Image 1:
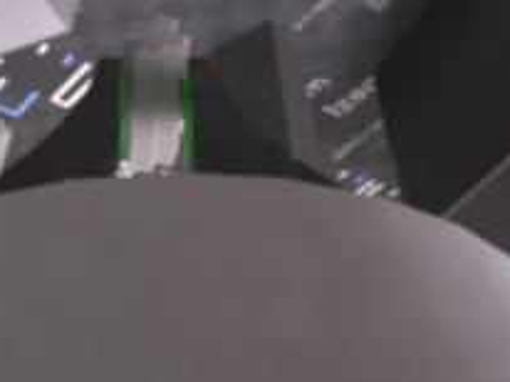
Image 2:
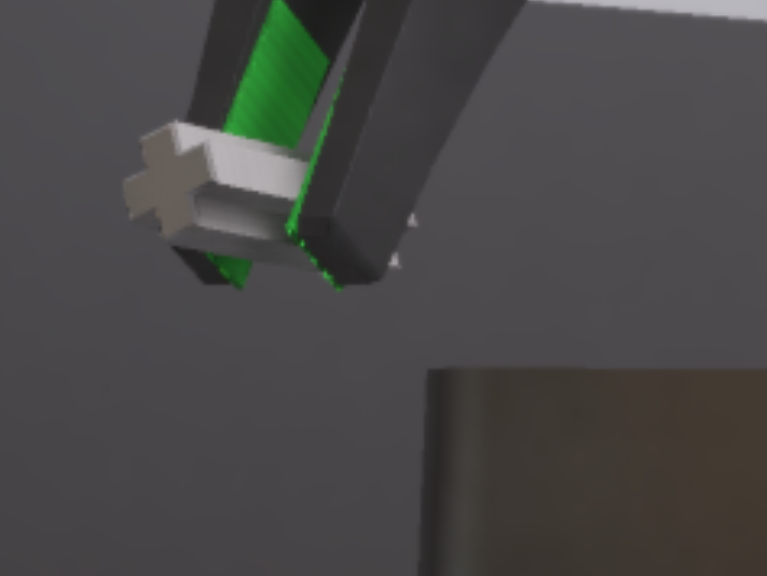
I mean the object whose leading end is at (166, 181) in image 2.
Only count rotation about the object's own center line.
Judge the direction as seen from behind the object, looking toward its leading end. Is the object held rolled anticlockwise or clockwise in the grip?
clockwise
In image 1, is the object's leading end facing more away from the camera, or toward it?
away
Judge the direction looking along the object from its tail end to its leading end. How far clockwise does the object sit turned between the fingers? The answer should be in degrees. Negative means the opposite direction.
21
